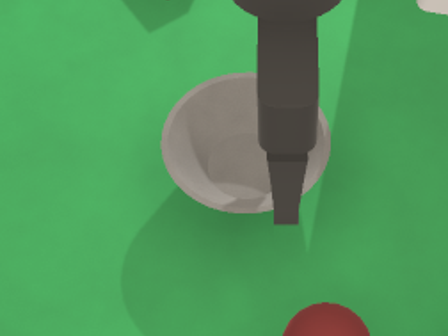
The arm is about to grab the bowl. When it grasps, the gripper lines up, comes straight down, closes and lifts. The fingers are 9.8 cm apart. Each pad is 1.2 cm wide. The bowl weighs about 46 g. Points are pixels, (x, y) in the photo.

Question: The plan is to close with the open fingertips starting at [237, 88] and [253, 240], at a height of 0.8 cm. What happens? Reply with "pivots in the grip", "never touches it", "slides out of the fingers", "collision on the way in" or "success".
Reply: success
